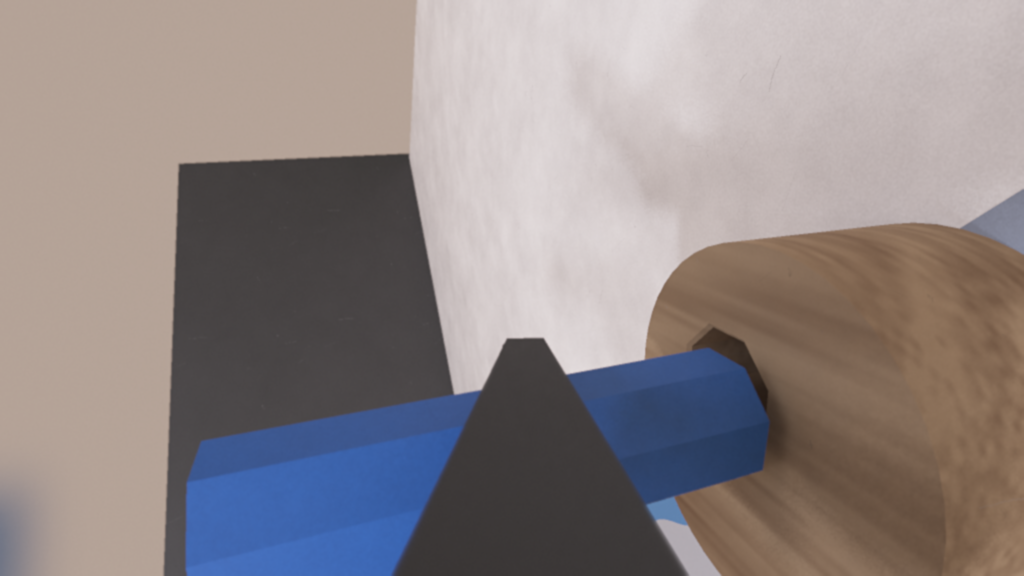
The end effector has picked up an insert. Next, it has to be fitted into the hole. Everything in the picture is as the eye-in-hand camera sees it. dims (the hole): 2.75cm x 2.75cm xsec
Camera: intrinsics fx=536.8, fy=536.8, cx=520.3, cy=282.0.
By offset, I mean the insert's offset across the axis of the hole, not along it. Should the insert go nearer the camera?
No

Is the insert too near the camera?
Yes

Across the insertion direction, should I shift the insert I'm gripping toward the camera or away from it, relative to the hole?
I should shift it away from the camera.

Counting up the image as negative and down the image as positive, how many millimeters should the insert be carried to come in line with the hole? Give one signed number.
-5.4 mm

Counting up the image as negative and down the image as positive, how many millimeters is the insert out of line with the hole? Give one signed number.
+5.4 mm

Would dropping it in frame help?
No

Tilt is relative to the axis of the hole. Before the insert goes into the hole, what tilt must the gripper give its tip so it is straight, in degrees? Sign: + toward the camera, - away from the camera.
+2.4°

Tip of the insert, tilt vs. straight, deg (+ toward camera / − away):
-2.4°
